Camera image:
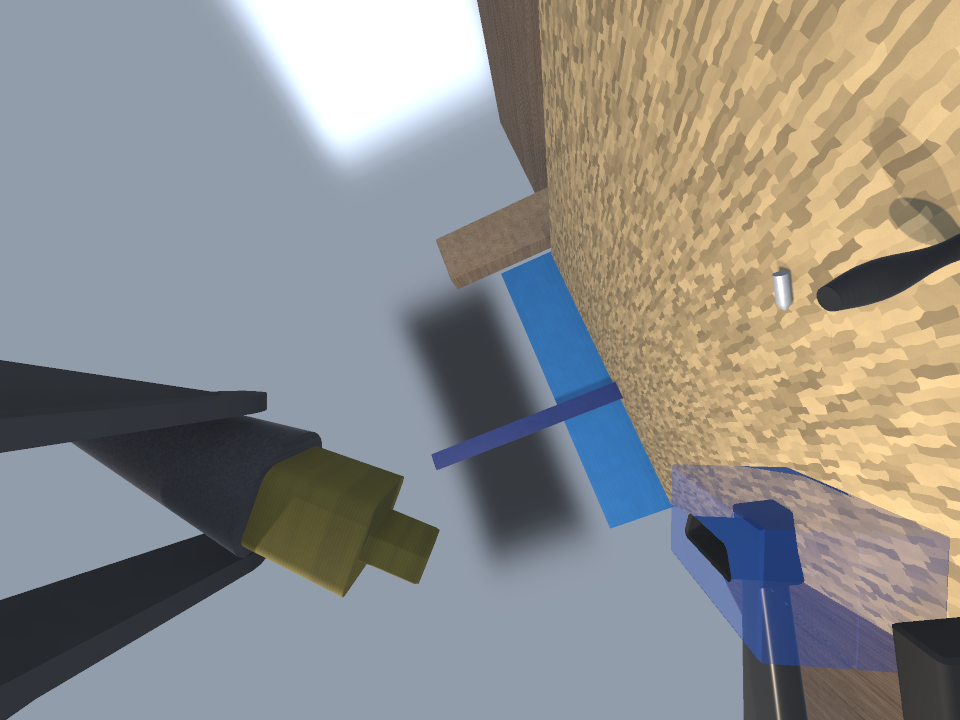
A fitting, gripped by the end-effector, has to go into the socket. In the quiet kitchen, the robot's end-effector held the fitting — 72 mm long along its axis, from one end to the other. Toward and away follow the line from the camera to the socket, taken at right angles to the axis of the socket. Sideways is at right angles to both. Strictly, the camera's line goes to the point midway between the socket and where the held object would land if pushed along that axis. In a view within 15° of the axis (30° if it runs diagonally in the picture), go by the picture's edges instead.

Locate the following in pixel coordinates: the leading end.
(430, 552)

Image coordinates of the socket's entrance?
(705, 542)

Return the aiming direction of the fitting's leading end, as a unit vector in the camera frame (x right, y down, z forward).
[0.93, 0.35, -0.07]

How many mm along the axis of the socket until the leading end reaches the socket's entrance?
49.0 mm

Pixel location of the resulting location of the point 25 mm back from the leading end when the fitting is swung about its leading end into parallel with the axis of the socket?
(302, 546)

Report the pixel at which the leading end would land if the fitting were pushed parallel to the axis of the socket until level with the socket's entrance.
(707, 566)

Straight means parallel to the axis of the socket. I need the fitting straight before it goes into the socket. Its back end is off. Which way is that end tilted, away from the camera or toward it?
Toward the camera.

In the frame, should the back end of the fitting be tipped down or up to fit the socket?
down
